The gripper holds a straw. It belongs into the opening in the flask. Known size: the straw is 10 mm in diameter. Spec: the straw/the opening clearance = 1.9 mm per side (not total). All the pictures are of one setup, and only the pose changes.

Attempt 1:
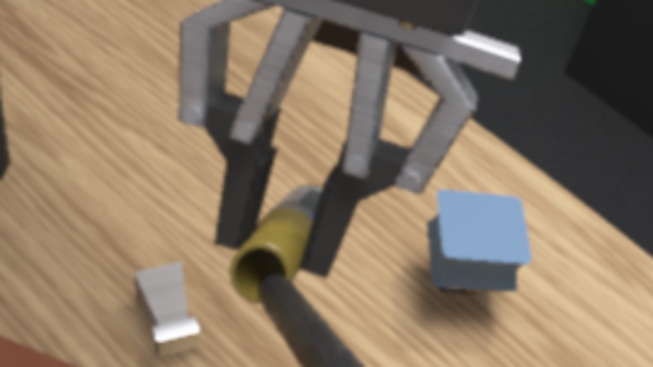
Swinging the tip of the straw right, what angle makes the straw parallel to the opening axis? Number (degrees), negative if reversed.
19
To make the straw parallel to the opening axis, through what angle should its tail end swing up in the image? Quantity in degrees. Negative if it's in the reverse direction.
-2
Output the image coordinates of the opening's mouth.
[260, 273]

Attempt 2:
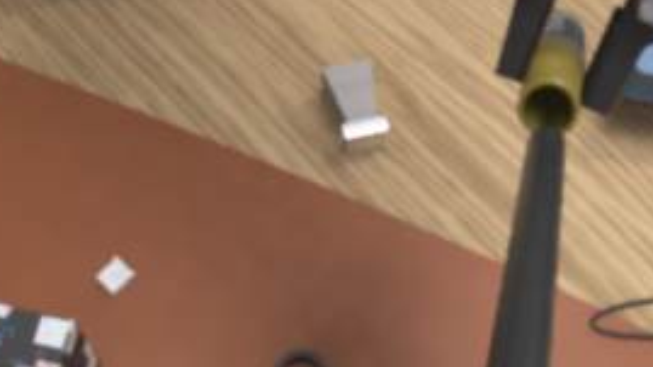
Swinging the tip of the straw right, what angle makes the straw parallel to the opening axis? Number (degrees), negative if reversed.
0
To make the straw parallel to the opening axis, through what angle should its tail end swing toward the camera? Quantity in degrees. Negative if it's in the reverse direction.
0
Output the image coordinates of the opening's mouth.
[548, 109]

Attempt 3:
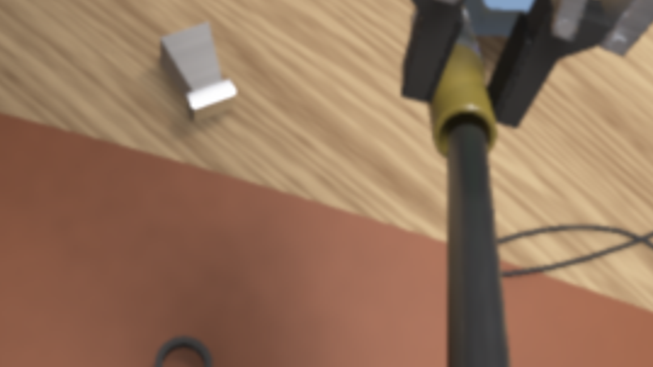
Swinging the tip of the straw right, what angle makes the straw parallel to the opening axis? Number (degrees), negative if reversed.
-3
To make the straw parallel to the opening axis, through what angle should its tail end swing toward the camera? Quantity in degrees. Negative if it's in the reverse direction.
-8
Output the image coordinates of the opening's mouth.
[465, 135]

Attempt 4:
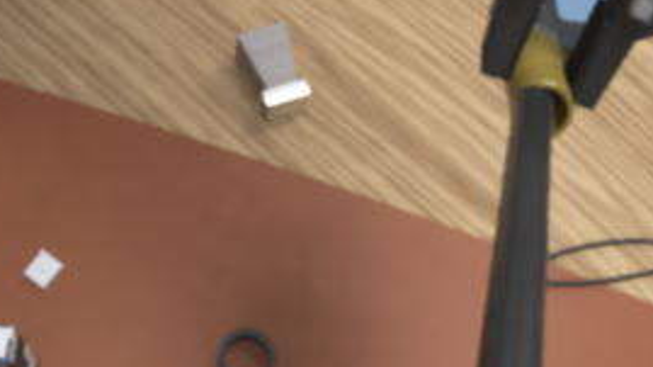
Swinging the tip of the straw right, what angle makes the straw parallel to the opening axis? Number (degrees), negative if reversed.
-6
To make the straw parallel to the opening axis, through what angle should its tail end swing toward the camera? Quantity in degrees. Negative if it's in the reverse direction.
-2
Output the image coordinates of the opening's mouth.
[542, 111]

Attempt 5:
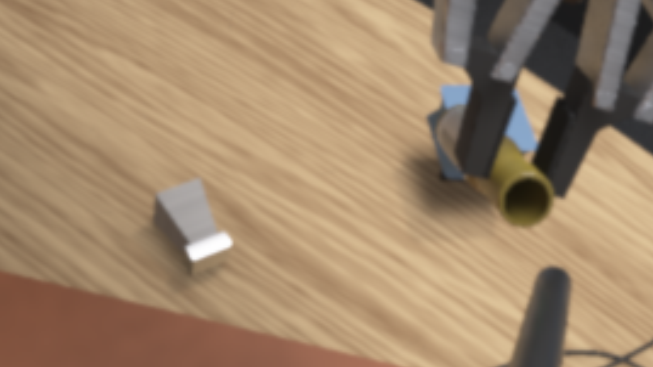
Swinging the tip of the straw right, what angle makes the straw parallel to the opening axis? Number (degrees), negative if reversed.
-19
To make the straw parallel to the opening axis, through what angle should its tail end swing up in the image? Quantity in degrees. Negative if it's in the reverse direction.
-10
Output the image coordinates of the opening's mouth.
[526, 200]

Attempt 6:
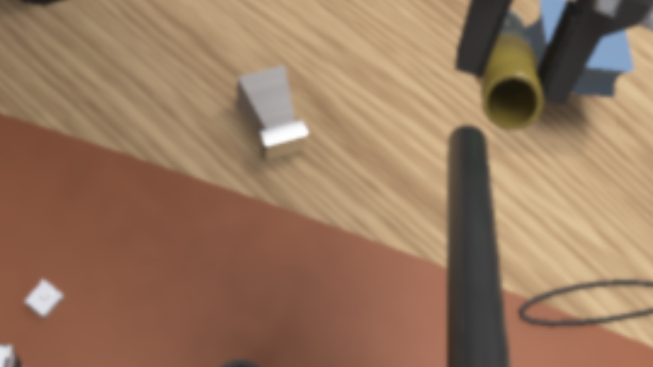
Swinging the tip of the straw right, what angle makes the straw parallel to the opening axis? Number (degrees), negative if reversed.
0
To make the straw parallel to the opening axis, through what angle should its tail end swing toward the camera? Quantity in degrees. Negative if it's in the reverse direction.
0
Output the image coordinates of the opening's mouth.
[512, 102]

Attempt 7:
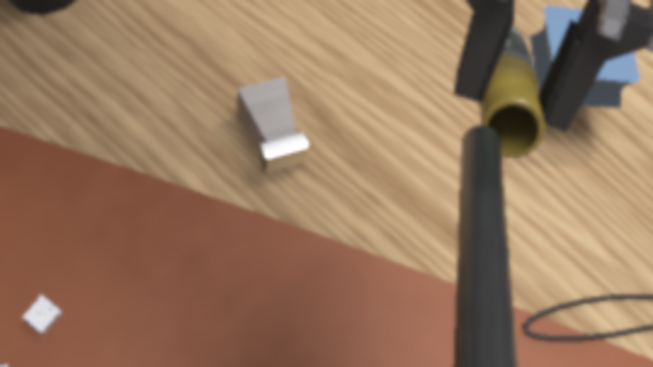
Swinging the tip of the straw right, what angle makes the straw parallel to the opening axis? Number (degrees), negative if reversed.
-1
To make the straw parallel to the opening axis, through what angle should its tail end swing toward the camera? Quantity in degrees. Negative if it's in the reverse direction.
0
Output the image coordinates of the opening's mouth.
[513, 129]

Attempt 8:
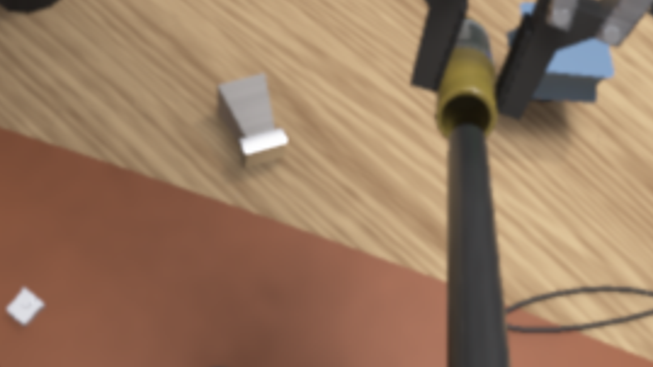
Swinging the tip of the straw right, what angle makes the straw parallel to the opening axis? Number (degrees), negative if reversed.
0
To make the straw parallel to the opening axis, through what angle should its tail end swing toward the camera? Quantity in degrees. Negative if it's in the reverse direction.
0
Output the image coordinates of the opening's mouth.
[465, 117]
